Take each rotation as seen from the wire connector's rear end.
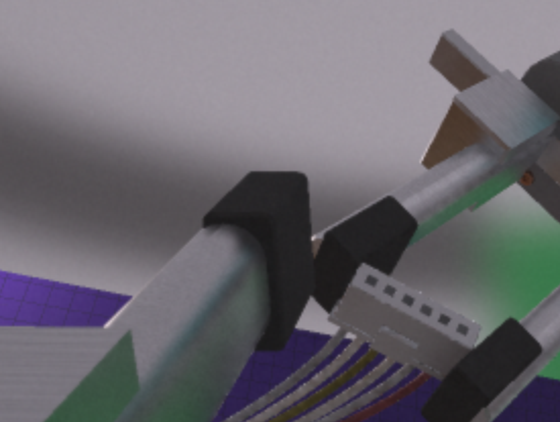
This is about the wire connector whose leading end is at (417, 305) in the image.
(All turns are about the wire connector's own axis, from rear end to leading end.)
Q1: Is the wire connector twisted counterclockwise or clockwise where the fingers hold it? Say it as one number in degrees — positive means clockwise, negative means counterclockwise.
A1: 22.2
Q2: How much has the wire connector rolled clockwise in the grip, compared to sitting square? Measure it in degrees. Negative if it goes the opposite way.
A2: 22.2
